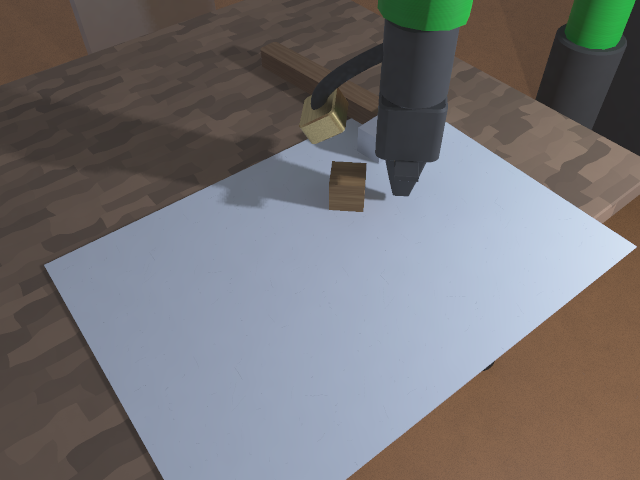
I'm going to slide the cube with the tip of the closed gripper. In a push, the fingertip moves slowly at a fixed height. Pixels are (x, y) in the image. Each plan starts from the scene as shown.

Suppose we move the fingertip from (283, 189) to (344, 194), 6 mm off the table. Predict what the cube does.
It slides along with almost no turn.

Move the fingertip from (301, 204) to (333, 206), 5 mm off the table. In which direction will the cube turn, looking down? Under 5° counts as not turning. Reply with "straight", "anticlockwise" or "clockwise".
anticlockwise

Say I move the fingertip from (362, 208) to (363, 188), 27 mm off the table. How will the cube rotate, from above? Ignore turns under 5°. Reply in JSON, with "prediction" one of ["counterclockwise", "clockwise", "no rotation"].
{"prediction": "counterclockwise"}

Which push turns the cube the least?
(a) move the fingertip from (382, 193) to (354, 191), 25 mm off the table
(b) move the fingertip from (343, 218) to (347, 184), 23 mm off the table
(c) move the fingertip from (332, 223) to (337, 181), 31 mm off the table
(b)
